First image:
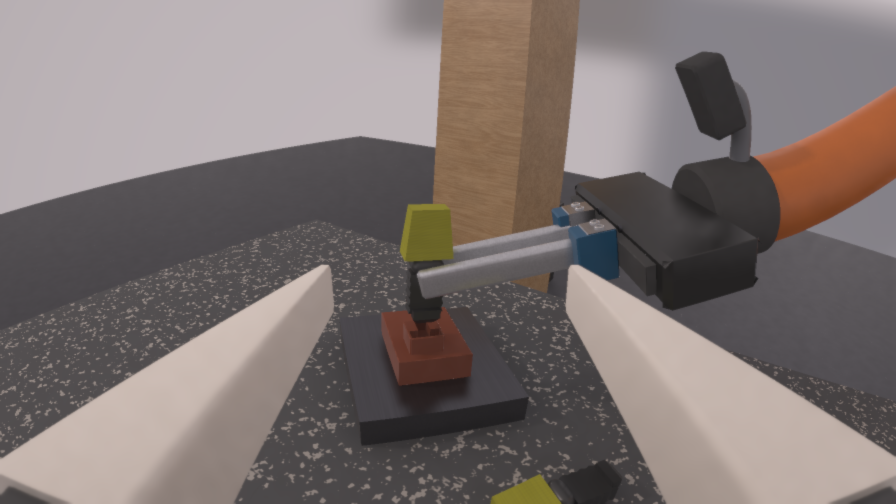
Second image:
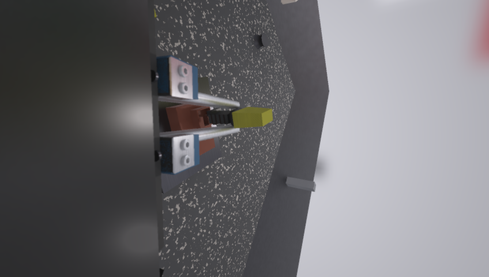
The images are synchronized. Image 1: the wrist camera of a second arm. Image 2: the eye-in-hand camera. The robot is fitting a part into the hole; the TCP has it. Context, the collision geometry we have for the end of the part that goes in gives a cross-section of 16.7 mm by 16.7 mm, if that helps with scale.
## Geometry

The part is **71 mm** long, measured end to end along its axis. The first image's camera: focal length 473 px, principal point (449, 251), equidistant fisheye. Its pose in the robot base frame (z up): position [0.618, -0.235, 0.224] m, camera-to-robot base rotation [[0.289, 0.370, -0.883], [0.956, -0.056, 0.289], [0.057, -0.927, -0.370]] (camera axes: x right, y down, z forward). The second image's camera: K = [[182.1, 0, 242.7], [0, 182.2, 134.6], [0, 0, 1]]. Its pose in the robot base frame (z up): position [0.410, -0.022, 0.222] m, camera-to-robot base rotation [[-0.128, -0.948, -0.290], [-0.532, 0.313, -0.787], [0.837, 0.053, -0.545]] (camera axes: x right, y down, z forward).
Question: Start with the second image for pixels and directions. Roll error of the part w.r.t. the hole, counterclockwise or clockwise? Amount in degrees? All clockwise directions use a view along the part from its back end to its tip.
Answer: 0.0 deg
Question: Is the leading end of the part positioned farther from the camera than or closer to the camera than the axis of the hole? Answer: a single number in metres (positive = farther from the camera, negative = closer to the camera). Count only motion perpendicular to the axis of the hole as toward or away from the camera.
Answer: 0.0005
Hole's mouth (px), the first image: (423, 328)
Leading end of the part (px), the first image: (423, 318)
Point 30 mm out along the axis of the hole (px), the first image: (425, 285)
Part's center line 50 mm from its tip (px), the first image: (427, 242)
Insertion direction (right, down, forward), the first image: [-0.06, 0.93, 0.37]
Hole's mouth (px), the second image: (205, 117)
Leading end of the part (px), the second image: (210, 116)
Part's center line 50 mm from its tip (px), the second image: (248, 117)
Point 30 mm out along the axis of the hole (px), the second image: (226, 117)
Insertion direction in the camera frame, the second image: [-0.84, -0.05, 0.54]
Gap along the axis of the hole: 0.0074 m
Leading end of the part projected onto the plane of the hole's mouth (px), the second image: (205, 116)
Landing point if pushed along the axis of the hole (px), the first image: (422, 328)
